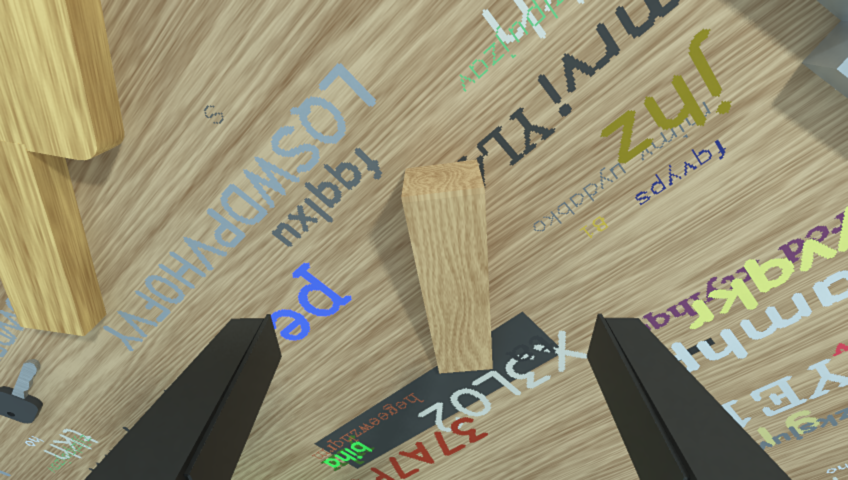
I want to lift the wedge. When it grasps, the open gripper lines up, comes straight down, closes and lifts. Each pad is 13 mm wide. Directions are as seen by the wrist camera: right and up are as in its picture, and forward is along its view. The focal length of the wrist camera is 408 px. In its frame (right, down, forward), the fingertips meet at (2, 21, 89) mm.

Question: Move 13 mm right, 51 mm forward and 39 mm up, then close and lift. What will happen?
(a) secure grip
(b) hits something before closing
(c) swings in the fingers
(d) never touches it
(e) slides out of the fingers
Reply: a

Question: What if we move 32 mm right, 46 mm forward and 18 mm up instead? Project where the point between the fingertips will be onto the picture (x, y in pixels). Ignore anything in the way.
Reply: (527, 248)
